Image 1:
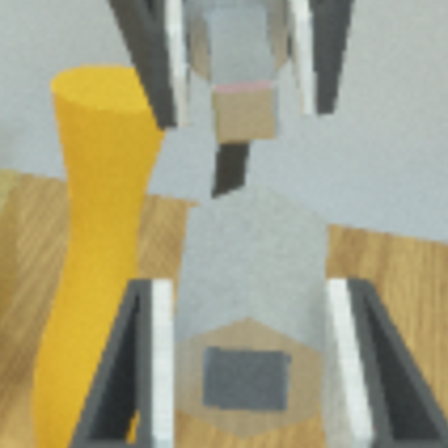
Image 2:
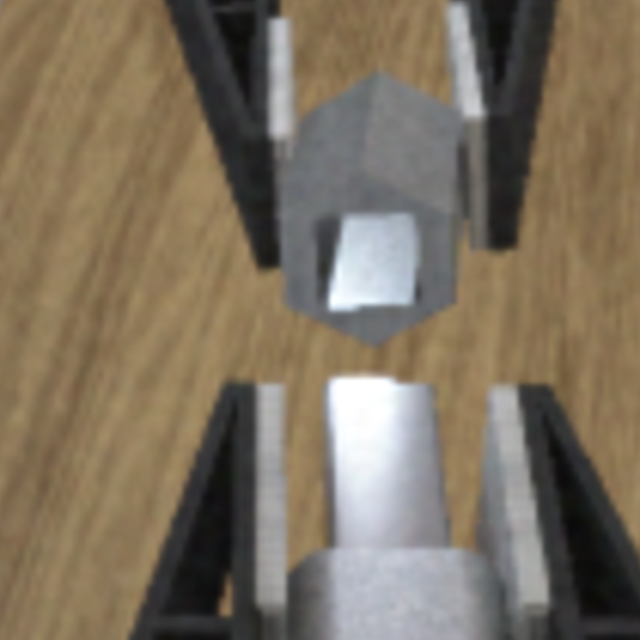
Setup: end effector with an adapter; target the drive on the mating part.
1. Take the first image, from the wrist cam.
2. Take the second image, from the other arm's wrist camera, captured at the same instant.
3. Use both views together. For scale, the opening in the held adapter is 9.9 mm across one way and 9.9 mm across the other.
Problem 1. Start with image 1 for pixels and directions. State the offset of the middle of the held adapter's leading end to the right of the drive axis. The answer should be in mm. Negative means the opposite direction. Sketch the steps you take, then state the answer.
Leading end at [256, 241], drive at [246, 115]
Gap along the axis ≈ 28.9 mm
Pushed straight on, it lands at [244, 127]
Its miss has a component of 2.6 px to the left
Scale that way ≈ 7.03 px/mm
Offset = 2.6 / 7.03 = 0.4 mm
So: -0.4
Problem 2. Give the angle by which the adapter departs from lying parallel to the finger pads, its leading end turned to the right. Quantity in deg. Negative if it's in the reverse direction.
6
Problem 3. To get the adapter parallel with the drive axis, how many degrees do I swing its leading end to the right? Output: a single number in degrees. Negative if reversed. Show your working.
Leading end at [256, 241]
20 mm back along its center line: [247, 351]
If it were straight, that would be at [266, 339]
The difference has a component of 19.5 px to the left
At about 8.64 px/mm, that's 19.5 / 8.64 = 2.3 mm
Its tail end leans asin(2.3 / 20) = 7° that way, so its leading end points to the right
So: -7
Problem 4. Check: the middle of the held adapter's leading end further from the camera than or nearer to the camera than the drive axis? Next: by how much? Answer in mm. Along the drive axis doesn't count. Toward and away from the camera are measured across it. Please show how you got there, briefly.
Image 1: leading end at [256, 241], drive at [246, 115]
Image 2: leading end at [367, 261], drive at [376, 421]
Let g be the gap along the axis, d the offset away from image 1's camera, and s the offset to the right in image 1
s ≈ -0.4 mm
In image 1 it looks 16.0 mm out along the axis: 0.5 g + 0.87 d = 16.0
In image 2 it looks 15.7 mm out along the axis: 0.6 g - 0.8 d + 0.09 s = 15.7
Solving: g = 28.7 mm, d = 1.9 mm
So: 1.9 mm further
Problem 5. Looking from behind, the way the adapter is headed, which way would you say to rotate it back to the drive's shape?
Counterclockwise.
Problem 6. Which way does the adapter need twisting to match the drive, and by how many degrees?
Counterclockwise, 6°
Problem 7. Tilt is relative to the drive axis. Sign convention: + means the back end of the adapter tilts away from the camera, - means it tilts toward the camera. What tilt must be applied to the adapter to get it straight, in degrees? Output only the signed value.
-5
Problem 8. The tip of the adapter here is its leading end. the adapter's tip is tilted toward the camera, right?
yes
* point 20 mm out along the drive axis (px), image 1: [254, 190]
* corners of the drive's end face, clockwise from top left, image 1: [216, 93], [272, 87], [275, 136], [220, 141]
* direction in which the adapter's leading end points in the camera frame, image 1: [0.11, -0.66, 0.74]
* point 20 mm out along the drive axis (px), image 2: [368, 294]
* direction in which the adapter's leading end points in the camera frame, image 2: [-0.11, 0.53, -0.84]
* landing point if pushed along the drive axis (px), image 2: [379, 438]
